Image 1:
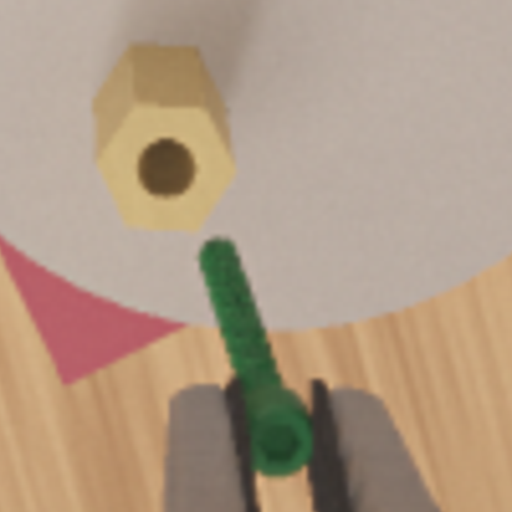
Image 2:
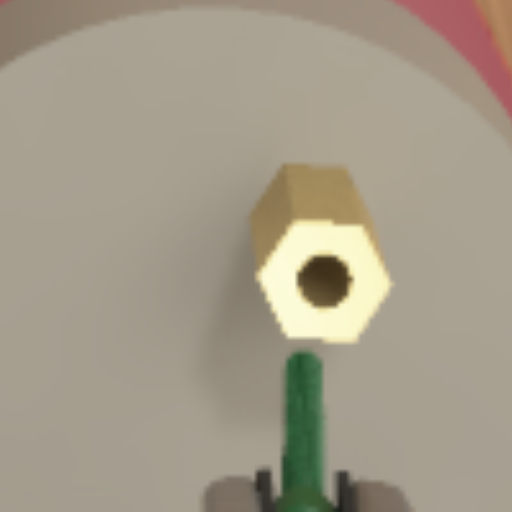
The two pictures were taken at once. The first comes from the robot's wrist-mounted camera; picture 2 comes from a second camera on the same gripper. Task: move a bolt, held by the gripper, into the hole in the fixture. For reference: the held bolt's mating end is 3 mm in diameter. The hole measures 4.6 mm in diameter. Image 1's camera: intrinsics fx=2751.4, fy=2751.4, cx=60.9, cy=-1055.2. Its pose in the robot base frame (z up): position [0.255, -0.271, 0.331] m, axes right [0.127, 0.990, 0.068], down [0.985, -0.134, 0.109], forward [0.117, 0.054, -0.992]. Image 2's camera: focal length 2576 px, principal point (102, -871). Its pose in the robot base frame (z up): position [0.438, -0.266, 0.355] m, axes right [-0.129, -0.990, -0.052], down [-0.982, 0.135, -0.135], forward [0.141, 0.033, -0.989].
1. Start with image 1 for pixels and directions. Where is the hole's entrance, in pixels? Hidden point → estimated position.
(166, 168)

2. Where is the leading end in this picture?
(217, 256)

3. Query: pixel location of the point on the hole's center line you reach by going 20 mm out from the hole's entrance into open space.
(180, 293)

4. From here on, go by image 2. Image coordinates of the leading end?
(304, 368)

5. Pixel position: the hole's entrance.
(324, 281)

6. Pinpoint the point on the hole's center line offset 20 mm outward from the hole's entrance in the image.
(350, 398)

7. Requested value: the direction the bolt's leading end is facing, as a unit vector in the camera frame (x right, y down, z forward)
[0.08, 0.02, 1.00]

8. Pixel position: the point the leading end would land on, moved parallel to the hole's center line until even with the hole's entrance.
(288, 283)

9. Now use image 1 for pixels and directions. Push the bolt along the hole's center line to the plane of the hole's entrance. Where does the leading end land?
(205, 166)

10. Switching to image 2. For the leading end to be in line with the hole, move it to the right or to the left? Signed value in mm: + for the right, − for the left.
3

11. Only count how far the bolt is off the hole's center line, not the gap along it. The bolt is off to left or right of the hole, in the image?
Left

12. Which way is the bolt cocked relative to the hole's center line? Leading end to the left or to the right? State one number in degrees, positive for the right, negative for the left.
5

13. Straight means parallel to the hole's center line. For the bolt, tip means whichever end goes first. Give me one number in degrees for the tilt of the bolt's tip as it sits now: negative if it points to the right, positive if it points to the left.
-5°
